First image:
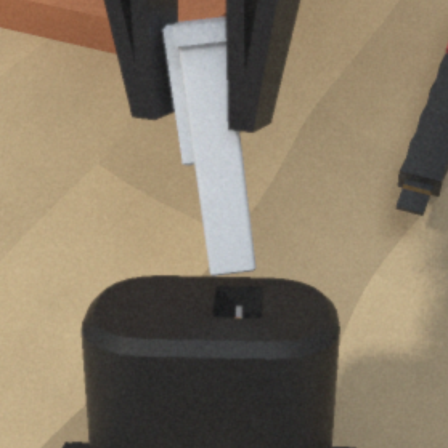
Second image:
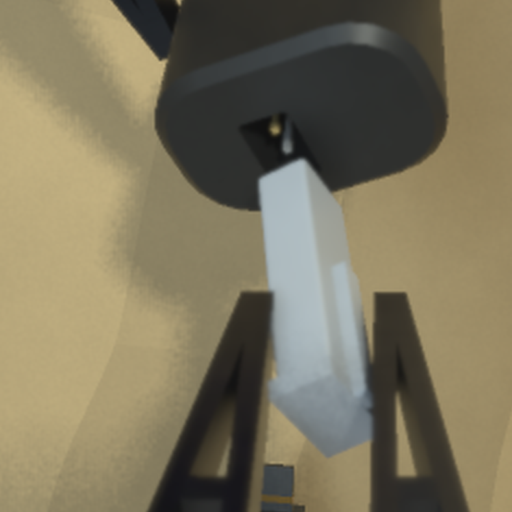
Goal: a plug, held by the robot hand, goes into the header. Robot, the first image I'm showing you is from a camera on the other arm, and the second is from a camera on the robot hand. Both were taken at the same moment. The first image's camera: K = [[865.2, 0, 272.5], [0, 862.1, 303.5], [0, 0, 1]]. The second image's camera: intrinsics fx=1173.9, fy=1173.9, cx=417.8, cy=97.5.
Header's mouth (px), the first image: (238, 301)
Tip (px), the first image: (232, 262)
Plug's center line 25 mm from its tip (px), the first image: (204, 53)
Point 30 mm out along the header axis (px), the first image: (242, 45)
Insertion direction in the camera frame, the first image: [-0.03, 0.91, 0.41]
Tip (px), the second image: (300, 193)
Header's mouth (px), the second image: (280, 149)
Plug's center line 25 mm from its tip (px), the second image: (325, 385)
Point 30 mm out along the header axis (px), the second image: (256, 379)
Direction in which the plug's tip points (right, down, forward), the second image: [-0.17, -0.62, 0.77]
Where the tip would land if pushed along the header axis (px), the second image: (302, 170)
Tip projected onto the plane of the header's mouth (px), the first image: (231, 289)

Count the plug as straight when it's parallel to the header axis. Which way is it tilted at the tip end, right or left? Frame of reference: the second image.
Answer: left

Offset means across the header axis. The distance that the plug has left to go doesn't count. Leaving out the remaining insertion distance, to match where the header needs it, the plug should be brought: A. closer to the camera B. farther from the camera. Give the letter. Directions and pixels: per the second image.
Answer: A

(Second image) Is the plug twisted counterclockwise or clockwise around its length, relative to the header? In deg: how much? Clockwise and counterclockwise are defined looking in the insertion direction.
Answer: Counterclockwise, 4°

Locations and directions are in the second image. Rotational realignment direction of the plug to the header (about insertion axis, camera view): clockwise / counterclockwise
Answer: clockwise

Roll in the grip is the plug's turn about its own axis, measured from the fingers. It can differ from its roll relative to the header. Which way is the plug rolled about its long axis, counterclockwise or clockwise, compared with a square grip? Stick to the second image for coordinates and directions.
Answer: Counterclockwise

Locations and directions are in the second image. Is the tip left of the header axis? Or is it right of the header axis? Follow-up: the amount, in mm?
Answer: Right, 3 mm

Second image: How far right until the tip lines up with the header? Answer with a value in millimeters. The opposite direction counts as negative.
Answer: -3
